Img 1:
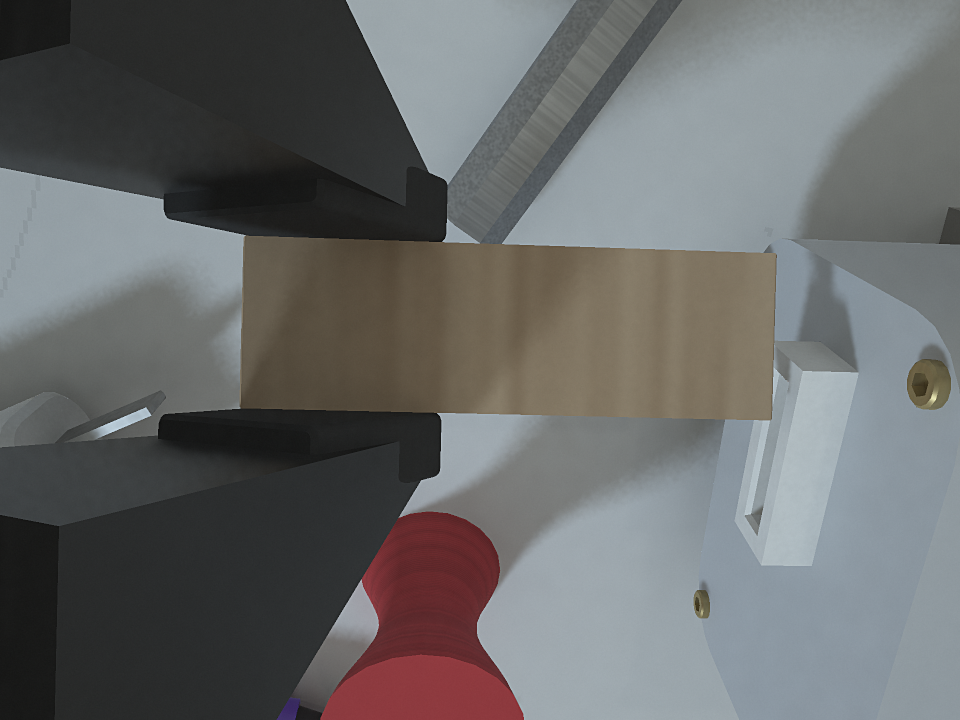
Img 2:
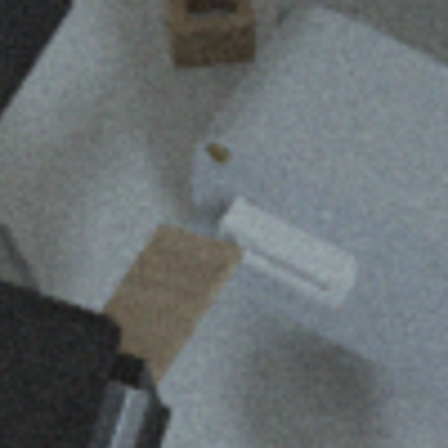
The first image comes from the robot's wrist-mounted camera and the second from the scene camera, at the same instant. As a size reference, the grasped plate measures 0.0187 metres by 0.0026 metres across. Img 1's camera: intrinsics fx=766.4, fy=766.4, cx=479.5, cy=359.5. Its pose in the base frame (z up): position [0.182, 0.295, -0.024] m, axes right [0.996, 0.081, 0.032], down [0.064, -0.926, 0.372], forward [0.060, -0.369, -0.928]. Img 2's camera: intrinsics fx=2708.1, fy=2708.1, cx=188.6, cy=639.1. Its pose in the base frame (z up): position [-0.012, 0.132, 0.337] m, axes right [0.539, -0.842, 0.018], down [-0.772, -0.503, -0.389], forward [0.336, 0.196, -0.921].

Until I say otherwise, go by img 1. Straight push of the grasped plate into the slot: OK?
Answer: Not yet. Roll the grasped plate 21.4° clockwise, as seen from its back end. Move the grasped plate 13.7 mm down in the image and 6.7 mm away from the camera. Then guide it straight in.
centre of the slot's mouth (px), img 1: [765, 453]
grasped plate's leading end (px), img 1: [770, 337]
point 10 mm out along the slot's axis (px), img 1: [684, 451]
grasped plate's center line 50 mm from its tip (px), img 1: [327, 324]
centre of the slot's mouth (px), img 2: [279, 266]
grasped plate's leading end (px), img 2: [203, 238]
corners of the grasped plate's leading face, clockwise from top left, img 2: [161, 222], [241, 244], [245, 253], [165, 231]
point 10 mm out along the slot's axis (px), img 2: [252, 306]
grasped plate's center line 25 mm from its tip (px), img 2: [135, 338]
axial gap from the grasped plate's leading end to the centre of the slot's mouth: 2.4 mm
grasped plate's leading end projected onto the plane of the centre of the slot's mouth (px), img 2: [209, 228]
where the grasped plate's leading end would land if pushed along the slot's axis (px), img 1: [790, 337]
